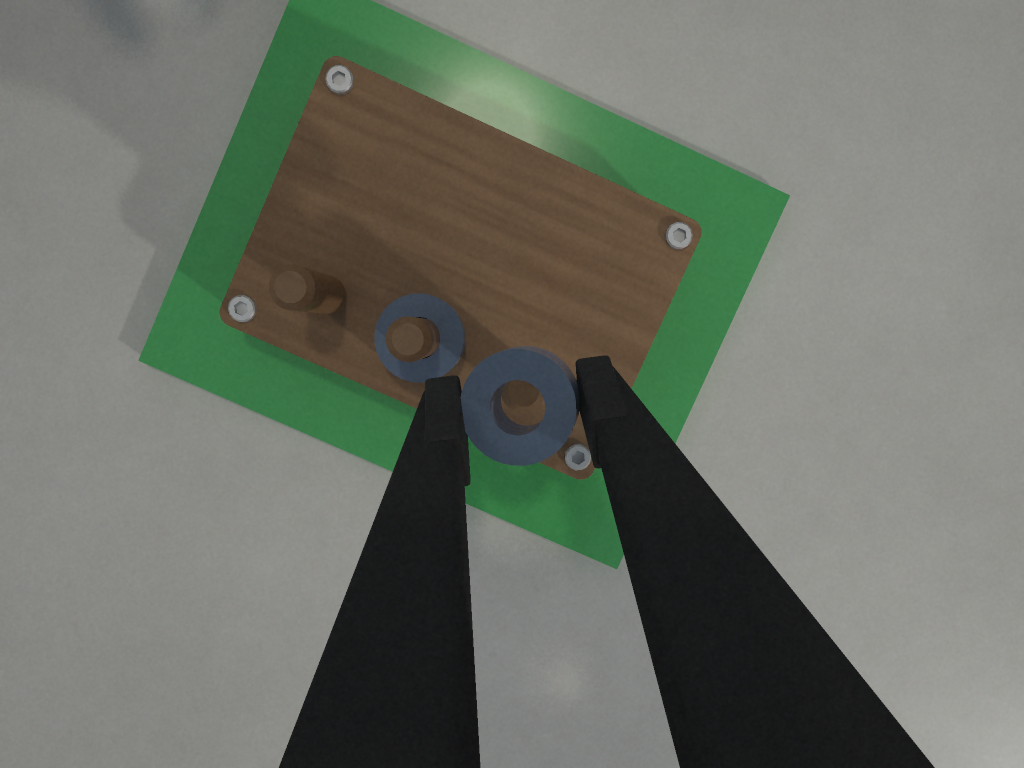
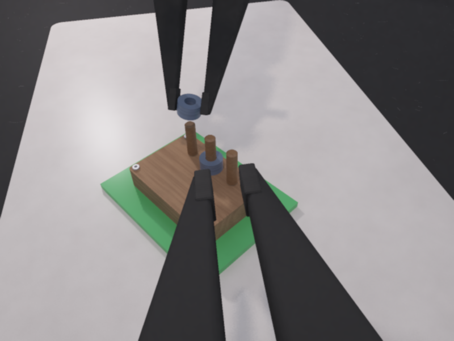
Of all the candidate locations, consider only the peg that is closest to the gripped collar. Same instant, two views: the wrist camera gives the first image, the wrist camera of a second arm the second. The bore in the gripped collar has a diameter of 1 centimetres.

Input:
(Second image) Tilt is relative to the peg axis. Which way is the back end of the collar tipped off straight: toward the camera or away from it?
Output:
The back end is tipped toward the camera.
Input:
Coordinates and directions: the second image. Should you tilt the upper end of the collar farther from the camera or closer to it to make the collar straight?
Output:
farther
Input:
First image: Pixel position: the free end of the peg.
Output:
(523, 390)
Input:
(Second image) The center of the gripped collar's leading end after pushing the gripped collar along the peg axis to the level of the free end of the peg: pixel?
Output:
(190, 122)
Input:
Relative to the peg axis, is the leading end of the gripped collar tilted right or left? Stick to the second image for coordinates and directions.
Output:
left
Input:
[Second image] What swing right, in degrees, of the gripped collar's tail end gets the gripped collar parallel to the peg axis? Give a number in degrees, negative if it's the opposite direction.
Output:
-9
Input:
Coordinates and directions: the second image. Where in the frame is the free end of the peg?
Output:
(189, 123)
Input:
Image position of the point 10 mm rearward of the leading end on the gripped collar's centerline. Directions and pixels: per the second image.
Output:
(190, 103)
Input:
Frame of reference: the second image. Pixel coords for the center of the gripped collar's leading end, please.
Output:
(189, 112)
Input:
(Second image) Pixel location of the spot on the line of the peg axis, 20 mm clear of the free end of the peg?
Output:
(187, 104)
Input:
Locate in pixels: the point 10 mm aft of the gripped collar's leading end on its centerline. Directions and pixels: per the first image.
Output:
(519, 406)
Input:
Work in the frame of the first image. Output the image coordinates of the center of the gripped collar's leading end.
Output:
(526, 400)
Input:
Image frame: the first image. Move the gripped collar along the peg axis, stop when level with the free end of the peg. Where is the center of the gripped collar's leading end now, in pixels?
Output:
(524, 395)
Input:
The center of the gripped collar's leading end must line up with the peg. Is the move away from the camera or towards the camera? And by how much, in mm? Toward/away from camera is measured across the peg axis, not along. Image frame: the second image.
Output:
0.9 mm towards
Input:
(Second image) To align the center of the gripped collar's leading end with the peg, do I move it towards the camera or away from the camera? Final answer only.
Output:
towards
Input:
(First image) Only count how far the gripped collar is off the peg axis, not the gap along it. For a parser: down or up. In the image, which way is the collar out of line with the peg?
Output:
down
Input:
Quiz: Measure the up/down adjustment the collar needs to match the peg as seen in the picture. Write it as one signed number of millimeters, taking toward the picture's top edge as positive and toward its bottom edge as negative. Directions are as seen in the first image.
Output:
+1.0 mm
